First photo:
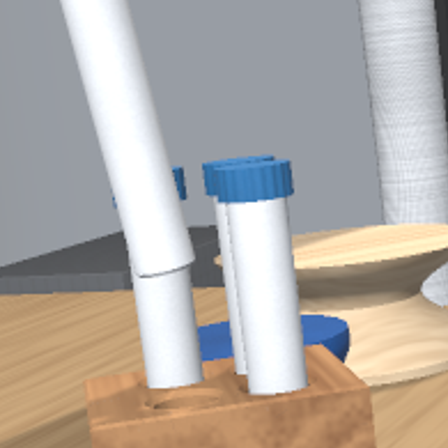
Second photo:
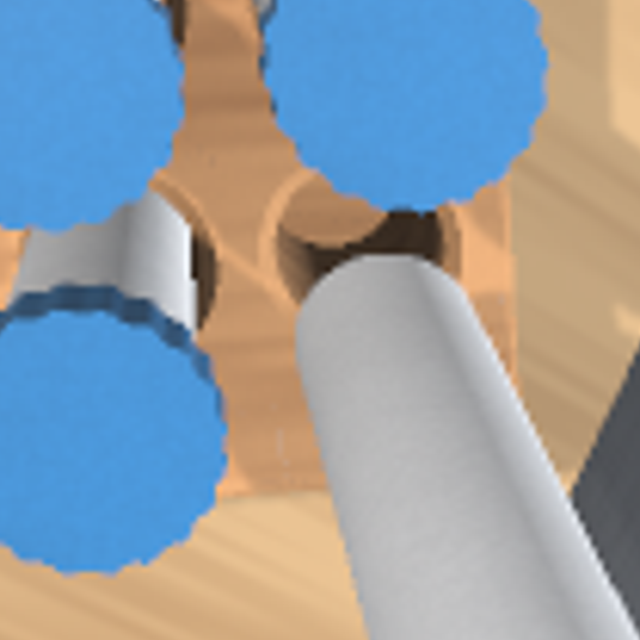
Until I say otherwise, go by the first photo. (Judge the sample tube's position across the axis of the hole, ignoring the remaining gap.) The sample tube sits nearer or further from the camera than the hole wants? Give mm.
Further, 1 mm.
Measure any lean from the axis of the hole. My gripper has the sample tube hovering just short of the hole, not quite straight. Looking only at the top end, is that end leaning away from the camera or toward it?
Toward the camera.
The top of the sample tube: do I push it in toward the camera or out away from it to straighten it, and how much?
Out away from the camera, 2 degrees
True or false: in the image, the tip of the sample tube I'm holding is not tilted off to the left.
True
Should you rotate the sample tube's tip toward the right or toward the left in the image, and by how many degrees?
Toward the left, 7°
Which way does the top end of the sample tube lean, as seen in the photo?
Left
